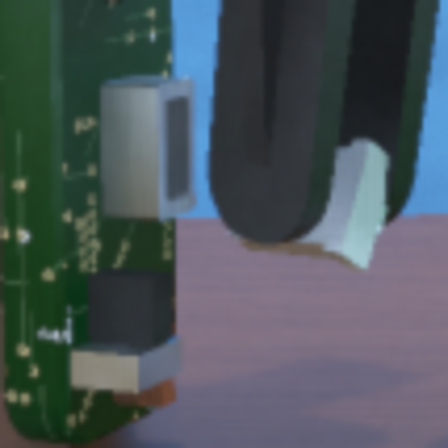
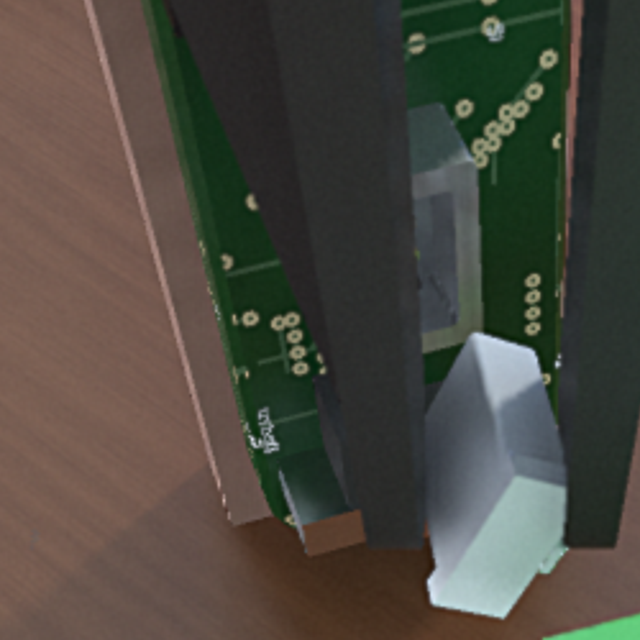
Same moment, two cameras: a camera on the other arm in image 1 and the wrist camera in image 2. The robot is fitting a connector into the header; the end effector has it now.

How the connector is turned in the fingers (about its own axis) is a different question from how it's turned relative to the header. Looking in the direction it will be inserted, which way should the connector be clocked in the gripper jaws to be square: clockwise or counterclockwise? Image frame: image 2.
Counterclockwise
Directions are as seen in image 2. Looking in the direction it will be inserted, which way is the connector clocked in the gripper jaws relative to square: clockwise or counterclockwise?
Clockwise
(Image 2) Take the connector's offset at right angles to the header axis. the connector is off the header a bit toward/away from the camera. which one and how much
away, 4.6 mm
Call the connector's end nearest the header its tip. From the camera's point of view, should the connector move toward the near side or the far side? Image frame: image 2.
Toward the near side.
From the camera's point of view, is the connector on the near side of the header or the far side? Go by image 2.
The far side.
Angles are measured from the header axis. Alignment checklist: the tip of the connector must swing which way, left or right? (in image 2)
left
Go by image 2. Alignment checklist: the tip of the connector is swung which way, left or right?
right
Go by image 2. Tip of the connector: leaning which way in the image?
Right
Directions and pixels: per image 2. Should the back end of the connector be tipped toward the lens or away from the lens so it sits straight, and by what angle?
Away from the lens, 3°
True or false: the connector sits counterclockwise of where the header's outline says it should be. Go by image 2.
False.
